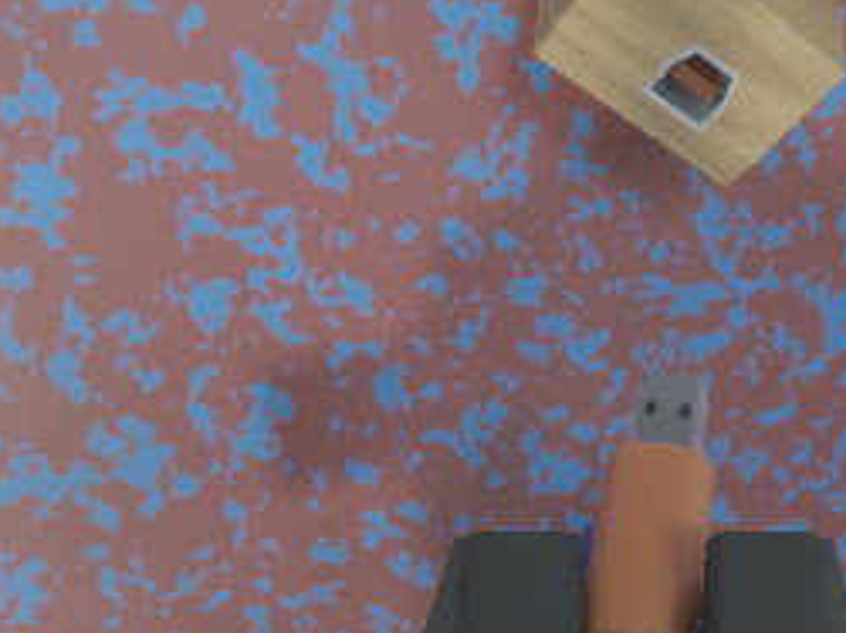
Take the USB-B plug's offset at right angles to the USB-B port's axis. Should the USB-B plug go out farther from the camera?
No
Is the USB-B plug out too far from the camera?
Yes
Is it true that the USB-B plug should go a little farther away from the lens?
No
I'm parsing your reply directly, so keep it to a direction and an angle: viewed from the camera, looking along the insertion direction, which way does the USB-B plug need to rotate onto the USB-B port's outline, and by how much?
clockwise 38.2°
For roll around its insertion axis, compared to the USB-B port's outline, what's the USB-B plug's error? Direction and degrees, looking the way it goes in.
Counterclockwise 38.2°
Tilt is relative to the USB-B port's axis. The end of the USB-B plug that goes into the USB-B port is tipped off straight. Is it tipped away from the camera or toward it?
away
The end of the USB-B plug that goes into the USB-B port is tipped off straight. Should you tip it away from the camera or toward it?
toward
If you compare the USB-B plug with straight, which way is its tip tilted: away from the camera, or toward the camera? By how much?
Away from the camera, 4.8 degrees
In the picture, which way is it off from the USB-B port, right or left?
left
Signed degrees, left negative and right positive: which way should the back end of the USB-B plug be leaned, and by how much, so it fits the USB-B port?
+5.3°
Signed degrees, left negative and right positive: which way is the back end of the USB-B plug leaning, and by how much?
-5.3°
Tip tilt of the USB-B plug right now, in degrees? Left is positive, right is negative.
-5.3°
